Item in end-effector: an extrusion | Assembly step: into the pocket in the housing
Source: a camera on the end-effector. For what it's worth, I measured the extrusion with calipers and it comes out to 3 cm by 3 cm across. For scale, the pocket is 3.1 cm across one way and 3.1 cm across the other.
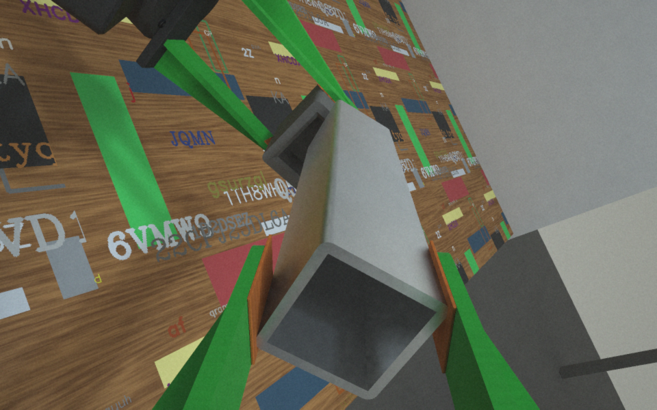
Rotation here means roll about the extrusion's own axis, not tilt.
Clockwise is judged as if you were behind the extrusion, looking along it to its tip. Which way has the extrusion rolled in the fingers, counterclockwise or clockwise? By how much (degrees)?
29.5° clockwise

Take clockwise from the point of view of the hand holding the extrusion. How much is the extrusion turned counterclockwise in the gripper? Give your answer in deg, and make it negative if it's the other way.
-29.5
